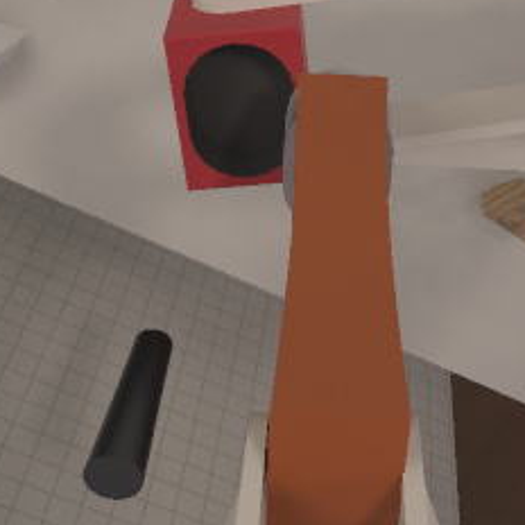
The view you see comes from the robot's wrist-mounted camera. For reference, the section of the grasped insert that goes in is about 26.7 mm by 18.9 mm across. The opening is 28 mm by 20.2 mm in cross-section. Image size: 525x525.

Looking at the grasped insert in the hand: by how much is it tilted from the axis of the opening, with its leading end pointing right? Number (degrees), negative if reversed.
+2.1
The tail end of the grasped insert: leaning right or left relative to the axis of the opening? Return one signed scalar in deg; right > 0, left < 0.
-2.1
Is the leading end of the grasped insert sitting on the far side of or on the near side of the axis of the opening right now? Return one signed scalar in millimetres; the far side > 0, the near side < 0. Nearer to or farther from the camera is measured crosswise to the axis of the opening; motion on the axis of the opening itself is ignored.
+2.3
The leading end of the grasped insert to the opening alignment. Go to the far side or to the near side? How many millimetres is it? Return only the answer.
Near side, 2.3 mm
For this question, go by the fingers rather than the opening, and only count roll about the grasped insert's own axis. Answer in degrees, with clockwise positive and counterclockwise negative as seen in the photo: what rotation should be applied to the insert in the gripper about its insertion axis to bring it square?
-2.6°
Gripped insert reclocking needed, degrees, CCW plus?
+2.6°
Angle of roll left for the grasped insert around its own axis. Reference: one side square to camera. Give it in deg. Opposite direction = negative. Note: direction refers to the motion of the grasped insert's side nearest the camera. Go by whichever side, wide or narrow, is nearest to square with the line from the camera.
-2.3
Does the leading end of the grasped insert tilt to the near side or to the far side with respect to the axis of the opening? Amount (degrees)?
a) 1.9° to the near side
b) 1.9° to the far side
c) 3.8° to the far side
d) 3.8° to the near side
d
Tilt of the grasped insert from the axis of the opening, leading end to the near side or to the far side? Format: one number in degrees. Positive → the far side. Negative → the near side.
-3.8
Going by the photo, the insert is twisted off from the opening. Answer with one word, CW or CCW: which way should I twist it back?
CCW
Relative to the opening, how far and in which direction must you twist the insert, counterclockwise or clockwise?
Twist it 7.3° counterclockwise.
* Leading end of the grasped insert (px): (338, 127)
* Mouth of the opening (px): (241, 112)
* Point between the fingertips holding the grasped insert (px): (334, 431)
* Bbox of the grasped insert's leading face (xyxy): [289, 68, 387, 183]
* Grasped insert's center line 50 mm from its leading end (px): (335, 317)
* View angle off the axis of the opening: 28.3°
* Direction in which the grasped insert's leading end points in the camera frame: [-0.02, -0.47, 0.88]
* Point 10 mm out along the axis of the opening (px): (238, 139)
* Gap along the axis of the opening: 1.1 mm
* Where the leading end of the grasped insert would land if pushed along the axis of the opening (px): (337, 125)
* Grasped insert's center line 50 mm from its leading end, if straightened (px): (349, 299)
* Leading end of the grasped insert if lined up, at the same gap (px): (241, 115)
